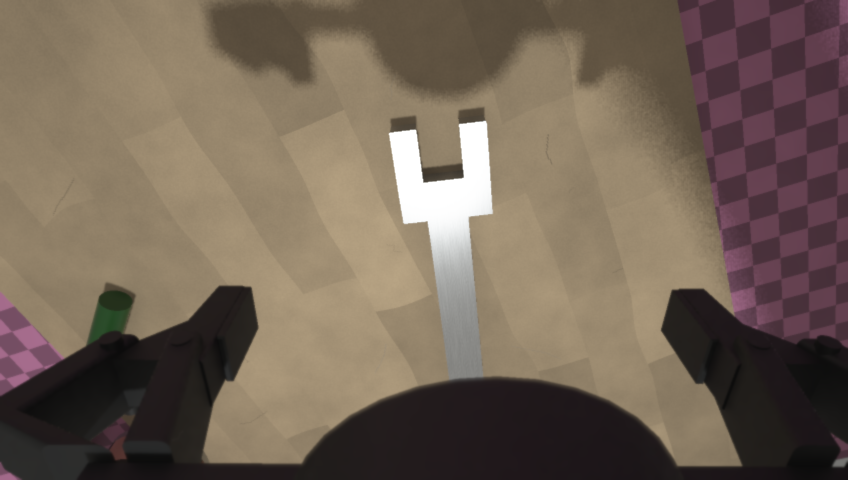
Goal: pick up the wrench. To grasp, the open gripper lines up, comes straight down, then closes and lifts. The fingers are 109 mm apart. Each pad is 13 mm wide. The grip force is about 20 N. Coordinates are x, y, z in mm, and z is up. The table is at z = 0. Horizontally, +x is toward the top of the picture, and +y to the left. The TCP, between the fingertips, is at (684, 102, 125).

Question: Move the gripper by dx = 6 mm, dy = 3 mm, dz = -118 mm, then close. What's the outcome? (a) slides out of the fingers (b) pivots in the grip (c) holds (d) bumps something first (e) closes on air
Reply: b

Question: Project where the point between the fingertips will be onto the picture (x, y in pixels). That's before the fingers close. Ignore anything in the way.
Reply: (439, 150)

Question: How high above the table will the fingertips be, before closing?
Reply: 8 mm

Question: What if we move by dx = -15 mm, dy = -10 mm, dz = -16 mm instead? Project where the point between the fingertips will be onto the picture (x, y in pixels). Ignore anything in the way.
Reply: (487, 318)

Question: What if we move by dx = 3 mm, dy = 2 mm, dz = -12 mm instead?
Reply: (450, 275)
